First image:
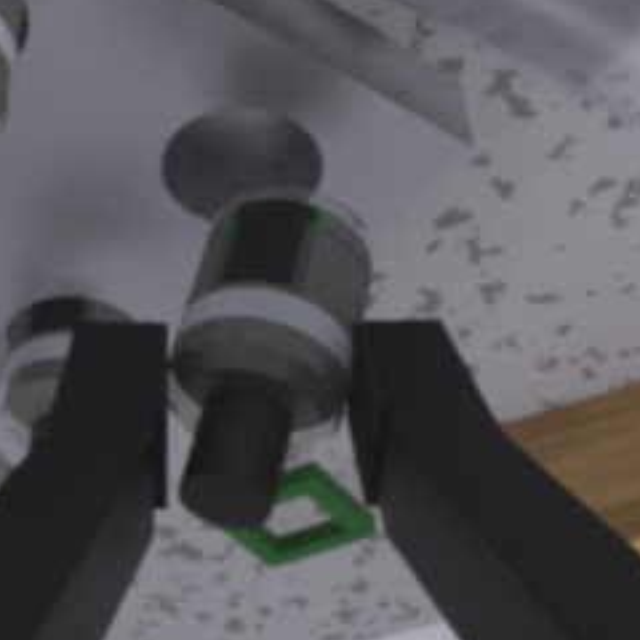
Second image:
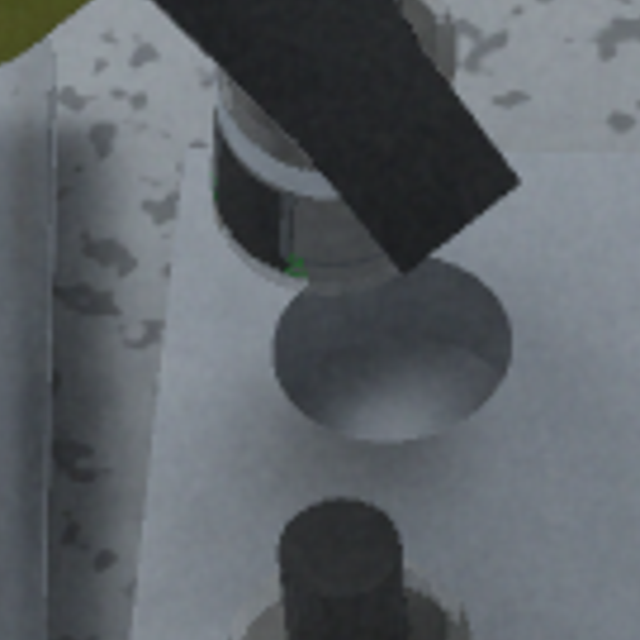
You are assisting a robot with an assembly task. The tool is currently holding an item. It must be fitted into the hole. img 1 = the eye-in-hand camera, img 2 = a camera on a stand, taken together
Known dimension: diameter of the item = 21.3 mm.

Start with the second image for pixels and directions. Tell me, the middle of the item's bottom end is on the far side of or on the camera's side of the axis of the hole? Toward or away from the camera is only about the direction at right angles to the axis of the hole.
Far side
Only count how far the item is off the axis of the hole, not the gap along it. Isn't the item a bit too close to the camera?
No
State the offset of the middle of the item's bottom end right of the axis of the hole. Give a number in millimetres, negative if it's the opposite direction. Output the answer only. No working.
-4.9
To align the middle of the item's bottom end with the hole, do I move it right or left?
Right
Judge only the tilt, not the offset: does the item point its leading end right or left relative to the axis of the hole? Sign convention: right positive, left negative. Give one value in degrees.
-5
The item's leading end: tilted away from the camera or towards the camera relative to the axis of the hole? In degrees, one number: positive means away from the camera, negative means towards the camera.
11
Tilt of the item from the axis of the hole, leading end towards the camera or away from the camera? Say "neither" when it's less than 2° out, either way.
Away
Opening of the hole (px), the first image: (242, 169)
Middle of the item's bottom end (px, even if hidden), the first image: (295, 235)
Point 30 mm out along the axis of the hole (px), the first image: (241, 337)
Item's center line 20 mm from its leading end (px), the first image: (264, 353)
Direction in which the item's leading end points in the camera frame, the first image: [0.25, -0.67, 0.70]
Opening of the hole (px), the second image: (392, 346)
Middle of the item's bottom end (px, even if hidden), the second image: (326, 204)
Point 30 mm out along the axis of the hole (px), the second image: (374, 131)
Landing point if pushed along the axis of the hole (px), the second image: (335, 307)
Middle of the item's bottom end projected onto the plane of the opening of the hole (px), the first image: (292, 158)
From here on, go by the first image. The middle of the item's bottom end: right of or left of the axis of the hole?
Right
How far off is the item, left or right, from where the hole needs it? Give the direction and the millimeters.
7.0 mm right
